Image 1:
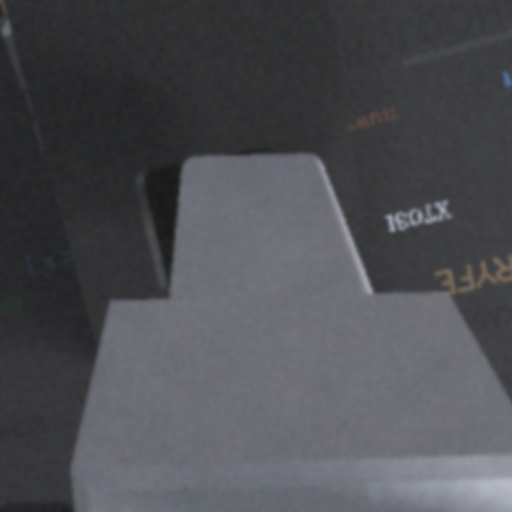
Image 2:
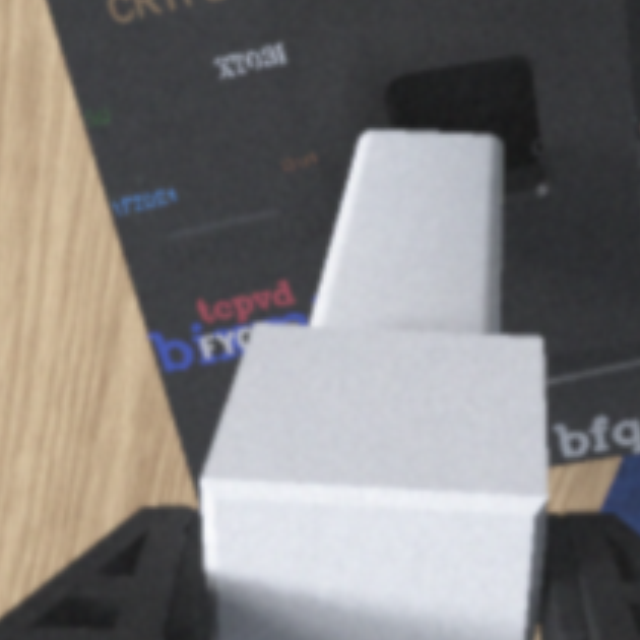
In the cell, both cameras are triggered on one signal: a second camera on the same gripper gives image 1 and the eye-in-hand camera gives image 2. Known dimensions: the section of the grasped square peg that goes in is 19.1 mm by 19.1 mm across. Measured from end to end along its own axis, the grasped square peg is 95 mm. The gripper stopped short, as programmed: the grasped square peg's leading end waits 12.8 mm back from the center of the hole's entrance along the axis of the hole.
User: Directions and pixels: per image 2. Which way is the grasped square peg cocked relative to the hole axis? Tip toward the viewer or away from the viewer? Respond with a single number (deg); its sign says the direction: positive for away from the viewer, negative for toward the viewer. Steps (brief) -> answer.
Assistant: If it were straight, the grasped square peg would be seen about 25° from end-on
It's seen about 22° from end-on
Its rear end leans 25 - 22 = 3° toward the viewer, so its tip points away from the viewer
So: 3

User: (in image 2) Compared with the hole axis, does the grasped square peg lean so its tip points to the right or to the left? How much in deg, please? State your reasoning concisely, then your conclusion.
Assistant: Tip at [429, 198]
50 mm back along its center line: [406, 372]
If it were straight, that would be at [451, 396]
The difference has a component of 41.4 px to the left
At about 9.31 px/mm, that's 41.4 / 9.31 = 4.4 mm
Its rear end leans asin(4.4 / 50) = 5° that way, so its tip points to the right
So: right, 5 degrees

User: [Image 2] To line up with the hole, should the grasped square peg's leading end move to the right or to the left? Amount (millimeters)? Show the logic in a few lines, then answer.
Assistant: Tip at [429, 198], hole at [470, 138]
Gap along the axis ≈ 12.8 mm
Pushed straight in, it lands at [425, 160]
Its miss has a component of 47.7 px to the left
Scale that way ≈ 7.04 px/mm
Offset = 47.7 / 7.04 = 6.8 mm
So: right, 6.8 mm

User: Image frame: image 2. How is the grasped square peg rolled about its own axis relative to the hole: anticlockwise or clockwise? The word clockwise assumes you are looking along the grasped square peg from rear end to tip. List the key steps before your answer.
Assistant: Across its tip, its midline runs from [365, 195] to [494, 201]
Matched to the hole, that would run from [366, 207] to [493, 190]
So it's rolled about 11° clockwise
So: clockwise

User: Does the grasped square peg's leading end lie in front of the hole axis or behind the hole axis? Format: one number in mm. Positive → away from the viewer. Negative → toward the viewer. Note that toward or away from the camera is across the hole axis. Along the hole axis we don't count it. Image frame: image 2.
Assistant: 2.3

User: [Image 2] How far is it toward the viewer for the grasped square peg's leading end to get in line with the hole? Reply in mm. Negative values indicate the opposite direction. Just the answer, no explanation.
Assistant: 2.3
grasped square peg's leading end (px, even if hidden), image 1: [253, 222]
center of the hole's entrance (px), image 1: [217, 225]
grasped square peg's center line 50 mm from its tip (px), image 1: [270, 366]
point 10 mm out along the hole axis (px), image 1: [211, 241]
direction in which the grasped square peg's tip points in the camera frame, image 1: [-0.04, -0.43, 0.90]
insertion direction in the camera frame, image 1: [0.07, -0.38, 0.92]
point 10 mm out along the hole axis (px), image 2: [475, 167]
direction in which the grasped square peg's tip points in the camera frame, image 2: [0.06, -0.50, 0.86]
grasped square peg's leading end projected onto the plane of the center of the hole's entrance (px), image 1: [258, 202]

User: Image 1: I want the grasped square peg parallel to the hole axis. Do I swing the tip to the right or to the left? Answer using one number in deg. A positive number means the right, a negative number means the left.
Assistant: 6

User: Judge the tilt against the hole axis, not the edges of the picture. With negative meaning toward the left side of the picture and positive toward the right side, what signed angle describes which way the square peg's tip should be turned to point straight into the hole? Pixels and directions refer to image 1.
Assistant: +6°
